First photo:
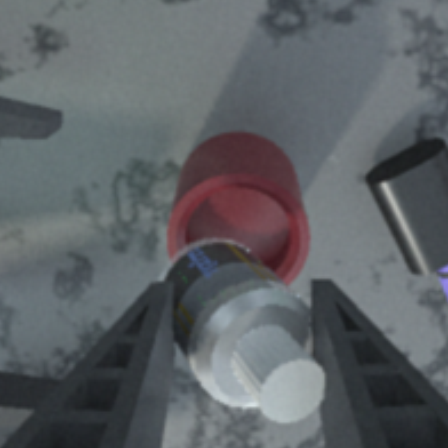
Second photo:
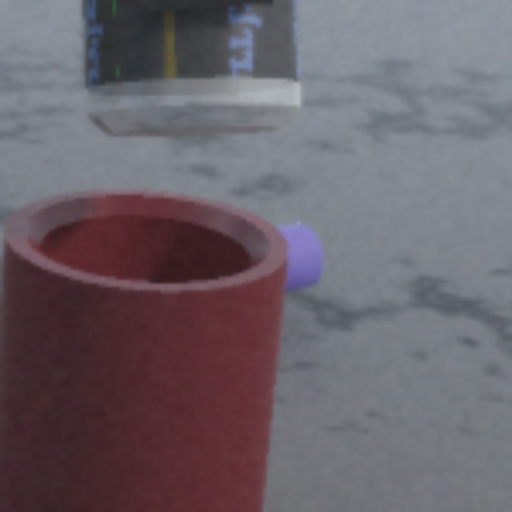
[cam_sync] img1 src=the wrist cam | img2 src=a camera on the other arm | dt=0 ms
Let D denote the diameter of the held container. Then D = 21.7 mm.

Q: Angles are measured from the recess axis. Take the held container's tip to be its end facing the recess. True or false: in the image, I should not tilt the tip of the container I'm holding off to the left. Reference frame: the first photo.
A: True

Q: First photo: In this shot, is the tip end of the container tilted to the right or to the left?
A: It's tilted to the left.

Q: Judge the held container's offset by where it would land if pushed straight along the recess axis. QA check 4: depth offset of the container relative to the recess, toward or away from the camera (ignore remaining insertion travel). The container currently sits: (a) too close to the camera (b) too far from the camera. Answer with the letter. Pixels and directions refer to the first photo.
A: b

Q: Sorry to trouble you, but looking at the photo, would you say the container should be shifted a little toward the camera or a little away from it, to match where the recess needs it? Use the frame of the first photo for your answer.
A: toward

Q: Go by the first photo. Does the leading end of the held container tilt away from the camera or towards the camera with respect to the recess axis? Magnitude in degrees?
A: 6° away

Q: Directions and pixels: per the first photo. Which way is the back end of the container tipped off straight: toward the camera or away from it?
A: The back end is tipped toward the camera.
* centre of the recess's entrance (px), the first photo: (238, 241)
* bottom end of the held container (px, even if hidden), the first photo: (207, 287)
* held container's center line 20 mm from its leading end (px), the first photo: (242, 329)
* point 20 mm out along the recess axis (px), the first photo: (238, 286)
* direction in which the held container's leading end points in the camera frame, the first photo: [-0.29, -0.26, 0.92]
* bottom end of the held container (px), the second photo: (193, 131)
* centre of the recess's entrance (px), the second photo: (146, 235)
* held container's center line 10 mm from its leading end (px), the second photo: (190, 33)
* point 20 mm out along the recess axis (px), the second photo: (160, 54)
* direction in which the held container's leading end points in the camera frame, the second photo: [0.03, 1.00, -0.07]
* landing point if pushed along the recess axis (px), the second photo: (183, 258)
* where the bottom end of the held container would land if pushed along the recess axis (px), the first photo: (209, 257)

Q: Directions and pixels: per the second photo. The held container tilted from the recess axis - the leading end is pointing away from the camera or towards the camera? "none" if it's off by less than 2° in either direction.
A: towards

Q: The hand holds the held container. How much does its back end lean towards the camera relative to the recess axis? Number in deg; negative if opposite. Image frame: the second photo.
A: -19

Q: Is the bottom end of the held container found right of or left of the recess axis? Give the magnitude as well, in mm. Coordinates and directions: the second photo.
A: 4.0 mm right

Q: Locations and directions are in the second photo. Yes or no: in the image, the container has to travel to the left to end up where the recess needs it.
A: Yes
